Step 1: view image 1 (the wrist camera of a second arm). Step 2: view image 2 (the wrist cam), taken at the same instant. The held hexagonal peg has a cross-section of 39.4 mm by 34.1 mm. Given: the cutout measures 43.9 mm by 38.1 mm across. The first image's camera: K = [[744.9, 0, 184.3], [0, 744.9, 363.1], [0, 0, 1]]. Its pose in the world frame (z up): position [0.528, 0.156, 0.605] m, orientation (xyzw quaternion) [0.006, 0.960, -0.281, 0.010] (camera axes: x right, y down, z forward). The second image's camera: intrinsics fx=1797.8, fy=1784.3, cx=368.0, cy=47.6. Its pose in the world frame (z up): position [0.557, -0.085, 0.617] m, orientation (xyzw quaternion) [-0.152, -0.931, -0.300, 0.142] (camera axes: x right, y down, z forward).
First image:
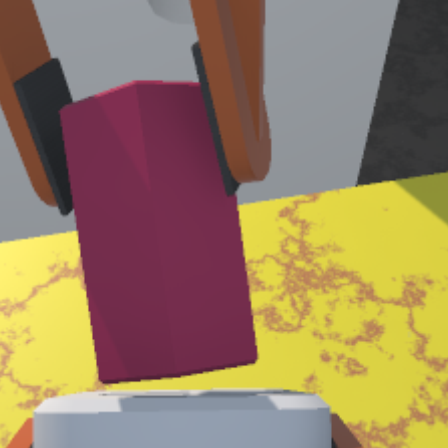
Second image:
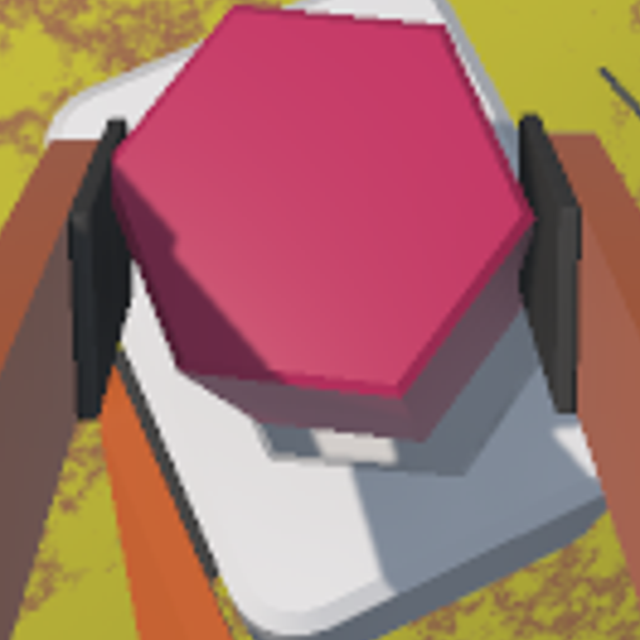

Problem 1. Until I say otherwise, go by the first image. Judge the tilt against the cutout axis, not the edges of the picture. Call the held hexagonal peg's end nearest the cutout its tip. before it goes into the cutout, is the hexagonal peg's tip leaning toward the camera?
no

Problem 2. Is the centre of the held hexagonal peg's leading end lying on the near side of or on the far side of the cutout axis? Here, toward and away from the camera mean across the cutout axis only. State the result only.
far side

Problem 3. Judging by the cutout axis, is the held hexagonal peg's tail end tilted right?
no

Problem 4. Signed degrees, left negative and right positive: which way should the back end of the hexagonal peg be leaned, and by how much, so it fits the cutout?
+7°

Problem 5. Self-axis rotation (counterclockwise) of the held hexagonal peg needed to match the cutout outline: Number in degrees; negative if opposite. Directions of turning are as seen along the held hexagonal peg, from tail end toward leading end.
2

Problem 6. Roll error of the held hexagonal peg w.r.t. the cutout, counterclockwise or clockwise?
clockwise

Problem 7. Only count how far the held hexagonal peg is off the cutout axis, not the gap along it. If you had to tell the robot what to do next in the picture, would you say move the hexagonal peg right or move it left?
I'd say move it right.

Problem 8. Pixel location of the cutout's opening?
(190, 393)

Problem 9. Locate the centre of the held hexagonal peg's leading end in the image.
(180, 371)

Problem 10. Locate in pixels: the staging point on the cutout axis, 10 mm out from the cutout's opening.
(189, 348)

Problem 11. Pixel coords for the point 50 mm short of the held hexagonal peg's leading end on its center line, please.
(149, 147)

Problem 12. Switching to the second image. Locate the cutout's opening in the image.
(380, 305)

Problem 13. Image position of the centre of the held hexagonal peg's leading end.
(359, 290)

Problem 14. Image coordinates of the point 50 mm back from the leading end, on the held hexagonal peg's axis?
(322, 211)

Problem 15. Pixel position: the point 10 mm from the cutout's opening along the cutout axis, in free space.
(382, 283)

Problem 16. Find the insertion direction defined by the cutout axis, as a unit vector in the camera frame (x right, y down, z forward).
[-0.02, 0.39, 0.92]

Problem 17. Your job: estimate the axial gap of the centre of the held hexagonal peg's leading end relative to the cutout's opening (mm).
4.9 mm

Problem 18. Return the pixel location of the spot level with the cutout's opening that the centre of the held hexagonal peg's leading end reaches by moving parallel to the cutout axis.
(358, 300)

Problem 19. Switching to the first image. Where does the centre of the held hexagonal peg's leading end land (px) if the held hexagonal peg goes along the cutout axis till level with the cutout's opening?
(181, 393)

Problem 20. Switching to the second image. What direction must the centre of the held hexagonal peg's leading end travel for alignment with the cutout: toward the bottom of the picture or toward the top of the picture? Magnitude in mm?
down, 0.5 mm

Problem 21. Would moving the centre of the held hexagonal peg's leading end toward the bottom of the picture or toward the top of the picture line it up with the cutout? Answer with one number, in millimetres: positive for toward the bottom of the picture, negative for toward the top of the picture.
0.5
